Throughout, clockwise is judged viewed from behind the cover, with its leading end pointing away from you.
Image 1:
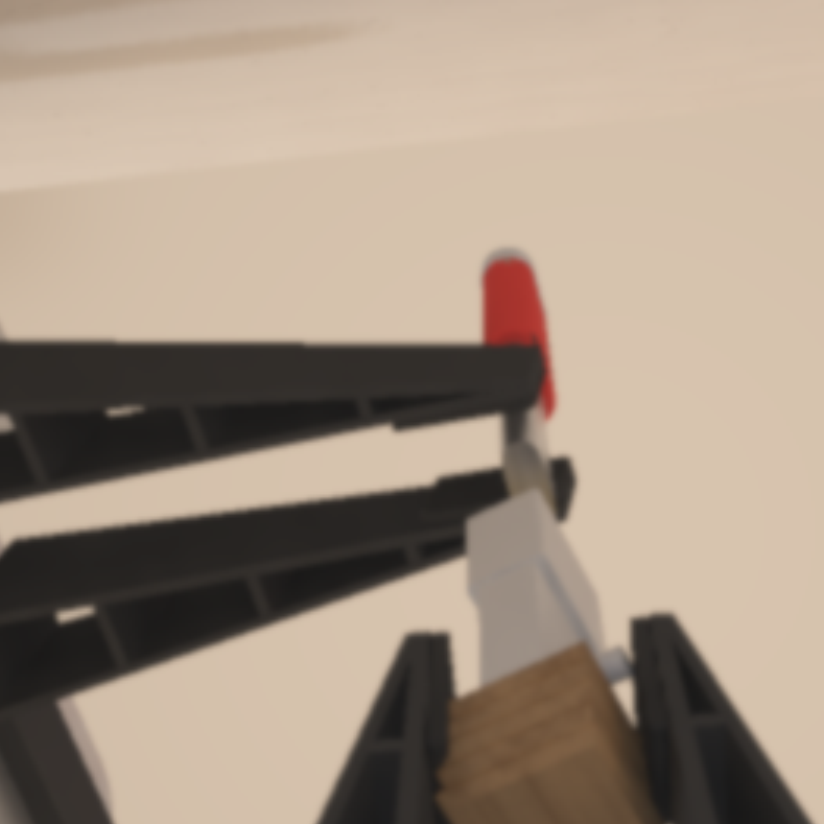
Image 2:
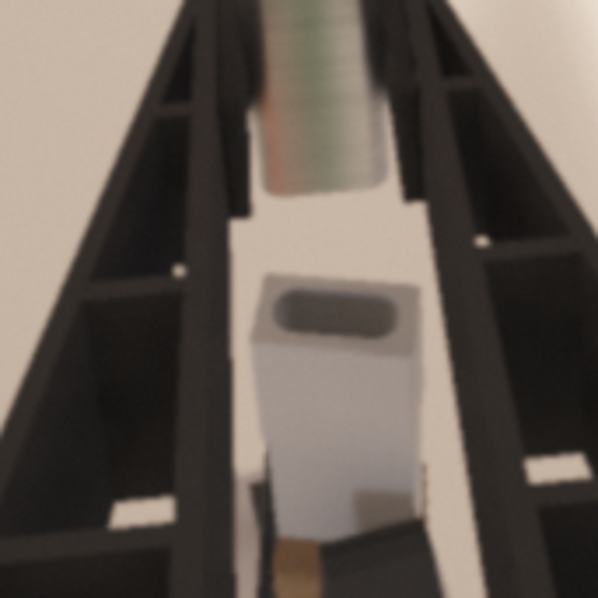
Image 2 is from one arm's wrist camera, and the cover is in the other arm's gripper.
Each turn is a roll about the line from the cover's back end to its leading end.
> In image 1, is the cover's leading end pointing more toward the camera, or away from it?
Away
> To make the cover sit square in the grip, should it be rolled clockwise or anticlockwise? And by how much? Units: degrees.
23 degrees clockwise
